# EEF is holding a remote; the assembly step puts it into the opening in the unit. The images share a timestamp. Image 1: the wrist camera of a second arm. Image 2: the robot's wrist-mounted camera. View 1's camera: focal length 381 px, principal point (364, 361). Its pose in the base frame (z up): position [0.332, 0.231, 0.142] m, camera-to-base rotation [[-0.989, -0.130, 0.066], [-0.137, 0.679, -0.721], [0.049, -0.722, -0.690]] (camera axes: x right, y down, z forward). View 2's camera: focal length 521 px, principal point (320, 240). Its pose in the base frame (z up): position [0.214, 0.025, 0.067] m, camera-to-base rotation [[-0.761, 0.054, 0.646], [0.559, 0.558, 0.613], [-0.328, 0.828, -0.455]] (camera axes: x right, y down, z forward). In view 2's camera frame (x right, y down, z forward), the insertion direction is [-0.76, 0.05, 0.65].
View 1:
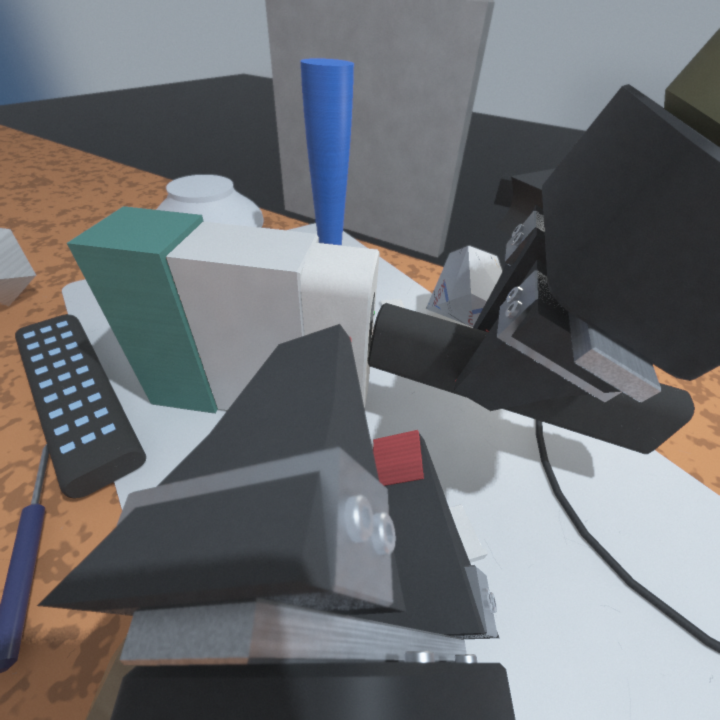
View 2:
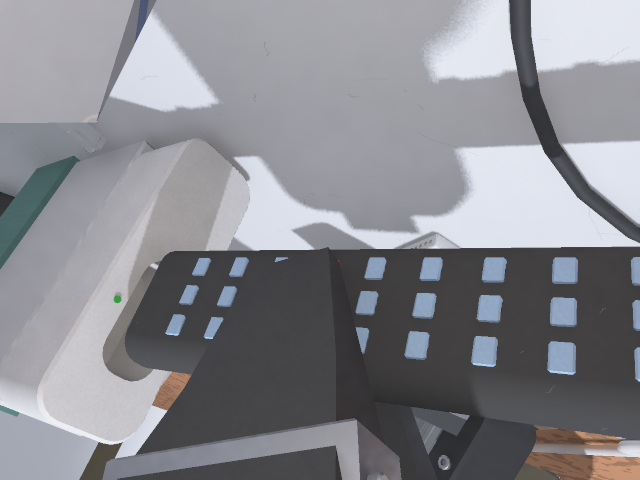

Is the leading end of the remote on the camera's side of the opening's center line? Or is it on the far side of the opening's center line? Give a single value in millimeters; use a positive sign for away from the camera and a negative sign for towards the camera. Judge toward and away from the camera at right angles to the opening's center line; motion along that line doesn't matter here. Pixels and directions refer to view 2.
1.6
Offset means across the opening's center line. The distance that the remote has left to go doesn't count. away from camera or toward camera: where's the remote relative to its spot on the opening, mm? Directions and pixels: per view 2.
away from camera, 1.6 mm
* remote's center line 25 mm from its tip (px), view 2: (232, 312)
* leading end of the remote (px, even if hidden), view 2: (160, 307)
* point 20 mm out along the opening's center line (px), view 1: (415, 333)
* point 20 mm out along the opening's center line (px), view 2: (194, 322)
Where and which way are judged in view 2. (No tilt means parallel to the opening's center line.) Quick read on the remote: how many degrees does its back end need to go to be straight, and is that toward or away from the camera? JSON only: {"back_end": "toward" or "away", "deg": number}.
{"back_end": "toward", "deg": 11}
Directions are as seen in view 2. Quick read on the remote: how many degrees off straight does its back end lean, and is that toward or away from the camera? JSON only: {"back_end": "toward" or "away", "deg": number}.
{"back_end": "away", "deg": 11}
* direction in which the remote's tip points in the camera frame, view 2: [-0.87, 0.02, 0.49]
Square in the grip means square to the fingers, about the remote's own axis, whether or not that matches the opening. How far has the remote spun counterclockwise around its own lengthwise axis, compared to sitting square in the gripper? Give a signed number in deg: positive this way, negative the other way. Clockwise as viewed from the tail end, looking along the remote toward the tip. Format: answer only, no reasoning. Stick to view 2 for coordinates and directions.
0
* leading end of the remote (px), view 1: (374, 335)
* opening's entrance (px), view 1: (370, 327)
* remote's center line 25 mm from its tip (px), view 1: (428, 351)
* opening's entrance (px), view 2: (149, 319)
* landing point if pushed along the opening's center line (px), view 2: (156, 307)
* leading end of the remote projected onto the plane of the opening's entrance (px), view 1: (370, 334)
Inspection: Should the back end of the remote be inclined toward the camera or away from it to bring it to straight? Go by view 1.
The back end should be inclined 5° away from the camera.
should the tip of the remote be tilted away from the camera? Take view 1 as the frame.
no
